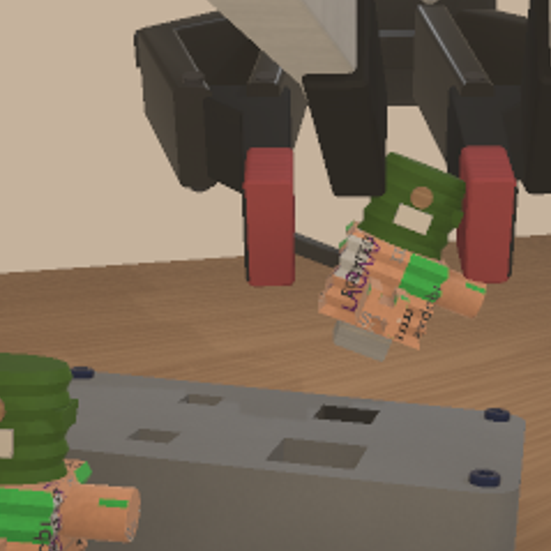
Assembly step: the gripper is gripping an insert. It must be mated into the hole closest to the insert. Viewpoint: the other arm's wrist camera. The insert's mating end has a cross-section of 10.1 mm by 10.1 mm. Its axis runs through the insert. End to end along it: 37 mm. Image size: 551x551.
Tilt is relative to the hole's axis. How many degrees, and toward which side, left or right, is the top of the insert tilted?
17 degrees, right
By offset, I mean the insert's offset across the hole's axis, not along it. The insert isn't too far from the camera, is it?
Yes, it is.
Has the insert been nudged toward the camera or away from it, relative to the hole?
Away from it
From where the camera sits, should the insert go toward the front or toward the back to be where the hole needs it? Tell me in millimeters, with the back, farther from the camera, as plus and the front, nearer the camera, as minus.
-6 mm
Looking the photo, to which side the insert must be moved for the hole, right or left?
Left
